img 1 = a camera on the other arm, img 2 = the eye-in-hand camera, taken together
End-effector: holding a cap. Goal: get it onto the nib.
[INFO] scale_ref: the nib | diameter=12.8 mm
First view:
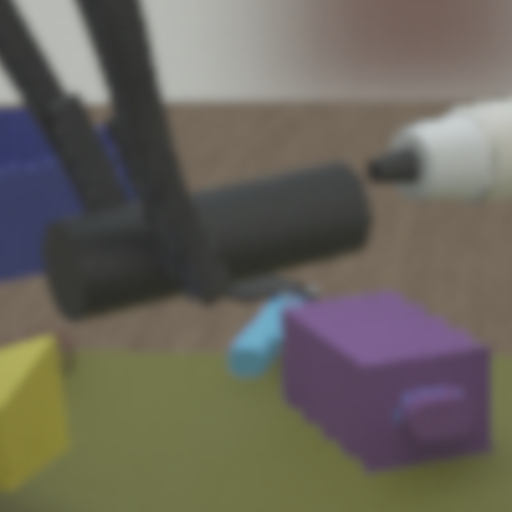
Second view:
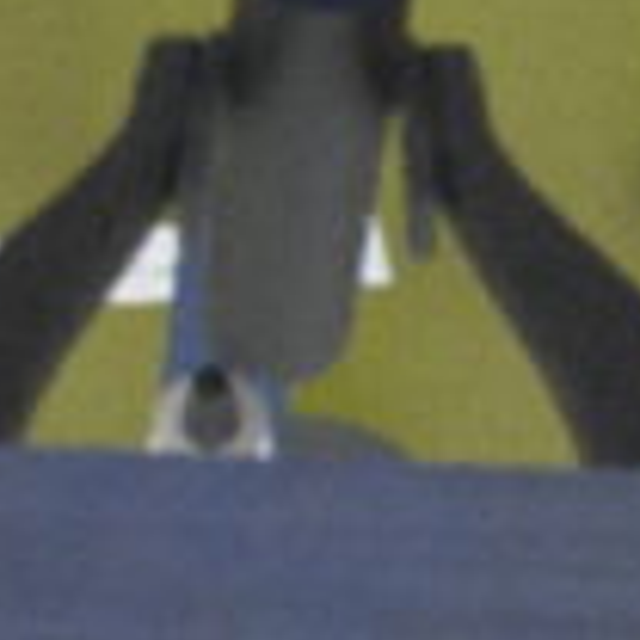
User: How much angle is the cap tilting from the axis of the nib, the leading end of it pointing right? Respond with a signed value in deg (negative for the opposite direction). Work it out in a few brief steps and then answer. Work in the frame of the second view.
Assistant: Leading end at (277, 321)
30 mm back along its center line: (305, 114)
If it were straight, that would be at (290, 127)
The difference has a component of 15.2 px right
At about 11.19 px/mm, that's 15.2 / 11.19 = 1.4 mm
Its back end leans asin(1.4 / 30) = 3° that way, so its leading end points left
Answer: -3
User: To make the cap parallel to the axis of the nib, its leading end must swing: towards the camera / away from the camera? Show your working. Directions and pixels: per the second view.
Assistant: If it were straight, the cap would be seen about 34° from end-on
It's seen about 37° from end-on
Its back end leans 37 - 34 = 3° away from the camera, so its leading end points towards the camera
Answer: away
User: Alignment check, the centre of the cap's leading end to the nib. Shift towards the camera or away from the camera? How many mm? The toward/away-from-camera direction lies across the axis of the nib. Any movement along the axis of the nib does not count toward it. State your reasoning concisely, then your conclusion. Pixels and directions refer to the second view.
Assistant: The second view: leading end at (277, 321), nib at (211, 380)
The first view: leading end at (346, 207), nib at (372, 171)
Let g be the gap along the axis, d the offset away from the second view's camera, and s the offset to the right in the second view
s ≈ 6.3 mm
In the second view it looks 5.8 mm out along the axis: 0.53 g + 0.85 d - 0.03 s = 5.8
In the first view it looks 5.0 mm out along the axis: 0.82 g + 0.14 d + 0.56 s = 5.0
Solving: g = 0.7 mm, d = 6.6 mm
Answer: towards, 6.6 mm
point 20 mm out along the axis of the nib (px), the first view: (264, 189)
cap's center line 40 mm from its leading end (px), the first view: (120, 258)
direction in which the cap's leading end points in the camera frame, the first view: [0.86, -0.14, 0.49]
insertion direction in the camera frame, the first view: [0.84, -0.09, 0.53]
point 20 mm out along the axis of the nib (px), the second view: (214, 258)
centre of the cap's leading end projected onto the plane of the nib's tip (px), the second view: (276, 325)
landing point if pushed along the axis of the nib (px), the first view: (350, 206)
